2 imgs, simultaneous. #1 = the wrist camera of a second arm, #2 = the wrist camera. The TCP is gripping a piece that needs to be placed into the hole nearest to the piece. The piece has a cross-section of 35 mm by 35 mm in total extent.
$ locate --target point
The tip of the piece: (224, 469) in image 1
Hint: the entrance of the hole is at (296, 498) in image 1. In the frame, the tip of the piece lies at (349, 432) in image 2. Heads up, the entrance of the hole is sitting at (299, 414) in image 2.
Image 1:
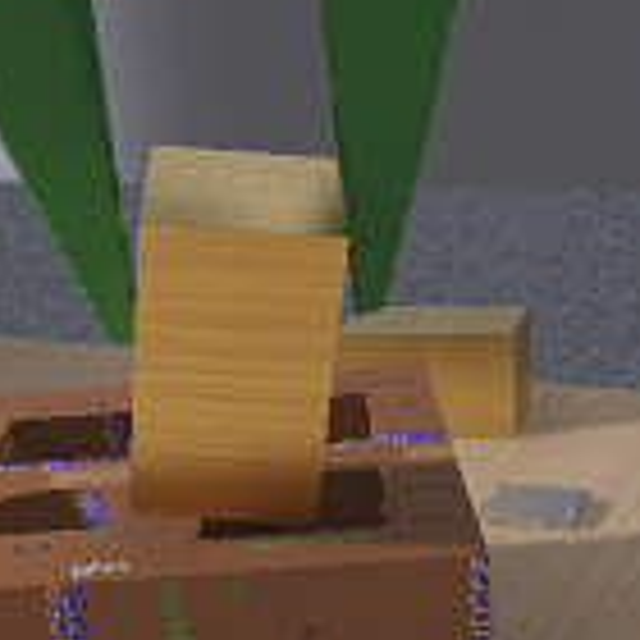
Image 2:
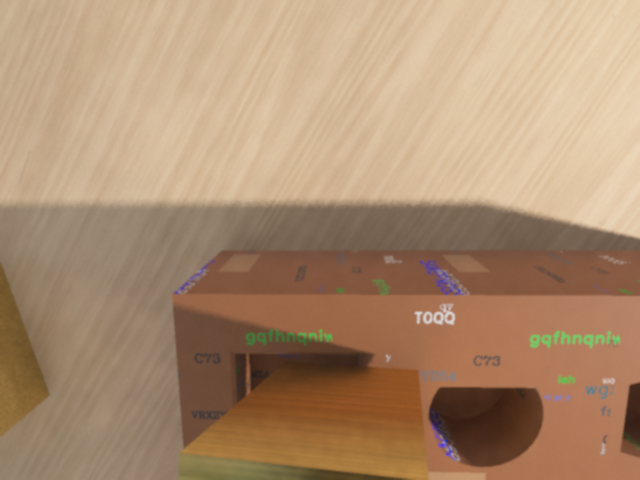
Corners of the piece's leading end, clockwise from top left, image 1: (142, 417), (311, 429), (315, 525), (129, 513)
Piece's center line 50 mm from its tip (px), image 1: (242, 233)
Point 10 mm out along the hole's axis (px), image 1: (292, 450)
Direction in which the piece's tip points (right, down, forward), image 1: [-0.08, 0.81, 0.58]
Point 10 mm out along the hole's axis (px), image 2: (296, 436)
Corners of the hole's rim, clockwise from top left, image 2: (233, 355), (363, 356), (362, 471), (239, 469)
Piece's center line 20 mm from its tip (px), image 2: (337, 467)
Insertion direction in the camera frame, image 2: [0.03, -0.19, 0.98]
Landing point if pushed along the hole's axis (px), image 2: (348, 417)
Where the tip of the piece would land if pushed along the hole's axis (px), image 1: (228, 502)
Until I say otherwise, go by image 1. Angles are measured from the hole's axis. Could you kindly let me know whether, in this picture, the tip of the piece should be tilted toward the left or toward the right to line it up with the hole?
The tip should be tilted toward the right.
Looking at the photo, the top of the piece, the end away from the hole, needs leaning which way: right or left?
left
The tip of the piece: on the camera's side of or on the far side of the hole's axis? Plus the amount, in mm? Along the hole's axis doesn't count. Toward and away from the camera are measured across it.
Far side, 1.1 mm
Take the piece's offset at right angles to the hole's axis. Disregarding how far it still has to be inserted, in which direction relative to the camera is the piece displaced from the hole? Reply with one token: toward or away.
away
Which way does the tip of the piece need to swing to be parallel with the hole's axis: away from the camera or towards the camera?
Towards
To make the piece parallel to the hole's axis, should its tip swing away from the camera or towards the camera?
Towards
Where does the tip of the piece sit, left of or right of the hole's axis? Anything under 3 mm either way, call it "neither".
Left
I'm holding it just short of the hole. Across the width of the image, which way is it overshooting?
To the left.
